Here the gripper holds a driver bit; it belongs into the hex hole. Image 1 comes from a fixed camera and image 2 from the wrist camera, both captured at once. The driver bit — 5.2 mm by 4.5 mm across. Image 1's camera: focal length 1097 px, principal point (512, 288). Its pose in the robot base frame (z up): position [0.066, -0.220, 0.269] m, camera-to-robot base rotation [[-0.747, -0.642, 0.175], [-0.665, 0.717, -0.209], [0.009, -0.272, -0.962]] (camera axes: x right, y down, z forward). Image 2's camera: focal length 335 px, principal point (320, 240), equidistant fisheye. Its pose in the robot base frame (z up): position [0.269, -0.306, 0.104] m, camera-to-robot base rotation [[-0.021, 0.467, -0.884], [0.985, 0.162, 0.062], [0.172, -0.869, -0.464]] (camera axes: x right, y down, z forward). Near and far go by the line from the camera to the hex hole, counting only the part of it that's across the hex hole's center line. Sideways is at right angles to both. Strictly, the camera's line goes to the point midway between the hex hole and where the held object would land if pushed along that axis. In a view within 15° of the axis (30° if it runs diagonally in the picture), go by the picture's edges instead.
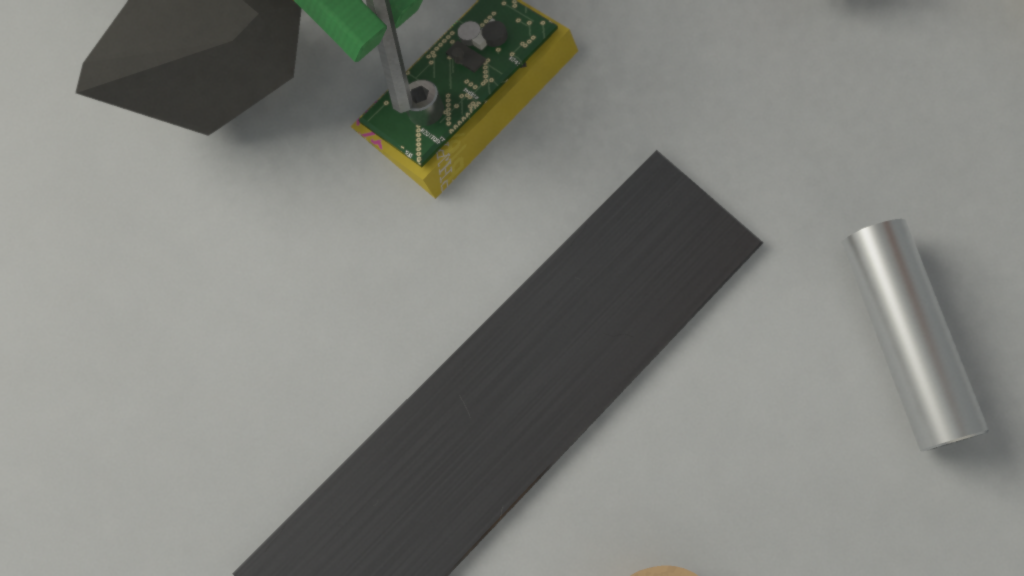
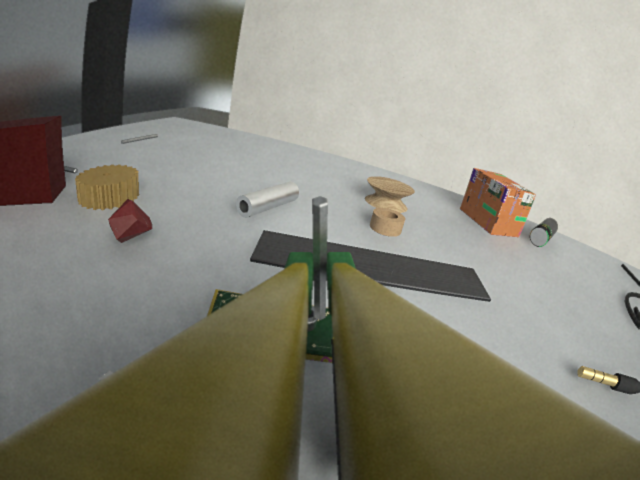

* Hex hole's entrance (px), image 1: (418, 94)
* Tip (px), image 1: (403, 106)
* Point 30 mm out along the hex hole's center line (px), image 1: (384, 17)
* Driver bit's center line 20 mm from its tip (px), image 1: (389, 48)
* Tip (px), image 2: (320, 315)
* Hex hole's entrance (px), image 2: (307, 313)
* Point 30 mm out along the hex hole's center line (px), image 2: (319, 264)
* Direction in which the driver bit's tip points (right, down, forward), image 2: [0.00, 0.73, 0.68]
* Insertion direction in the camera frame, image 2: [-0.16, 0.71, 0.68]
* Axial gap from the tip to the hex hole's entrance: 0.5 mm
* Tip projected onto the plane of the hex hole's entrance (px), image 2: (319, 315)
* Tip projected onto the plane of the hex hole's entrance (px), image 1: (403, 107)
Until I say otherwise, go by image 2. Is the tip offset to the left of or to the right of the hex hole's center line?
Right
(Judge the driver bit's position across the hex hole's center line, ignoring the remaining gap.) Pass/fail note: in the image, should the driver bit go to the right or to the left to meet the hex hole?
To the left
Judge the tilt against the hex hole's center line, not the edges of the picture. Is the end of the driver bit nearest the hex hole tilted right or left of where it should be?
right
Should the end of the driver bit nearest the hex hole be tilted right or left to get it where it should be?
left
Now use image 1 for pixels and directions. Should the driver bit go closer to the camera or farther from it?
Farther
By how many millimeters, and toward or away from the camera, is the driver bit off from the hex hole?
1.7 mm toward the camera.
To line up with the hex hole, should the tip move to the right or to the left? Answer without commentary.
Right
